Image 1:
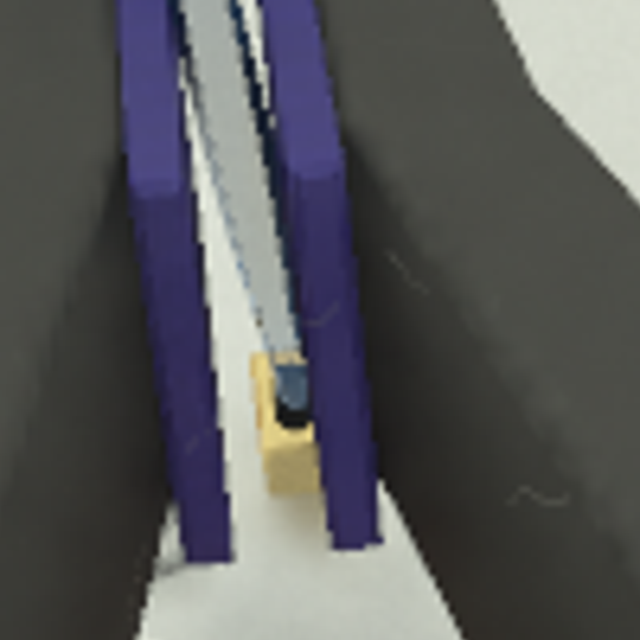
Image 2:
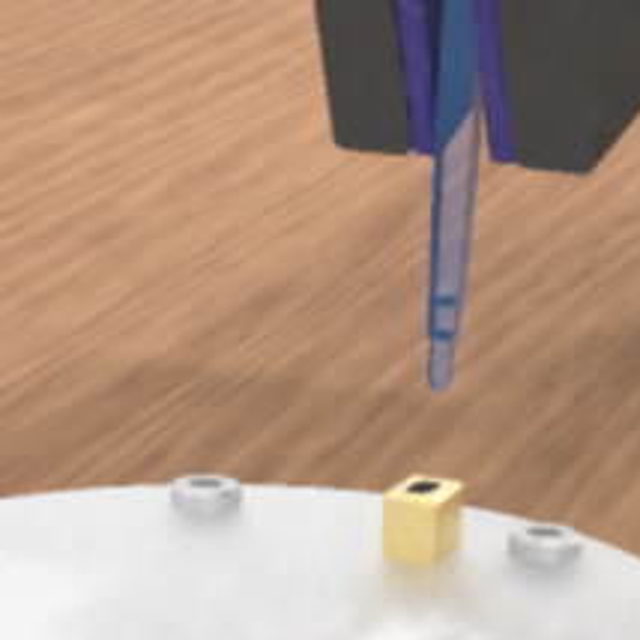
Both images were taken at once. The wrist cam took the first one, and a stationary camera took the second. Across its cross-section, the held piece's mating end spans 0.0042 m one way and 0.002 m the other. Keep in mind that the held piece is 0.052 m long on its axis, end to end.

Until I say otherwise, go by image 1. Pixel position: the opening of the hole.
x=293, y=397
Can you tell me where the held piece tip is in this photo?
x=293, y=388
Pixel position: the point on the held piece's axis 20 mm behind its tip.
x=253, y=213
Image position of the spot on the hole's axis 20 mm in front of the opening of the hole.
x=269, y=229
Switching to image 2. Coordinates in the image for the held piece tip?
x=439, y=389
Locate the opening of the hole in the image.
x=423, y=487
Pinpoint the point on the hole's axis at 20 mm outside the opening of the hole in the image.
x=430, y=260
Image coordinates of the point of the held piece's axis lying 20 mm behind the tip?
x=456, y=161
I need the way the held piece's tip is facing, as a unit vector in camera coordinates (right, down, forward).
[-0.11, 0.92, 0.37]
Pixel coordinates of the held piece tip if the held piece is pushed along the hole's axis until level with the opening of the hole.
x=436, y=477
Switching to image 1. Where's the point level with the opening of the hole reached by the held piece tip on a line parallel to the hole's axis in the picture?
x=302, y=451
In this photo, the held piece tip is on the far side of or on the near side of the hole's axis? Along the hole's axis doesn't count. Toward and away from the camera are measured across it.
near side
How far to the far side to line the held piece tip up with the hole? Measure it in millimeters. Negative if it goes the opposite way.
3.7
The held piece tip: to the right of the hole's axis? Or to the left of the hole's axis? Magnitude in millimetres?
right, 0.1 mm
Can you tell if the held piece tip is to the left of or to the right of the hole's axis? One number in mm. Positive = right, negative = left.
0.1
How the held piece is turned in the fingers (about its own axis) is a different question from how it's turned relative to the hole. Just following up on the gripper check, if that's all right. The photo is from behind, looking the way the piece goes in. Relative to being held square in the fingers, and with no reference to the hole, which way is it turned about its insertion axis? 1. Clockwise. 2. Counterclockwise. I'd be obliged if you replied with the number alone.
2
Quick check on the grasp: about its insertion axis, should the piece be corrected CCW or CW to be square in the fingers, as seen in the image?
CW
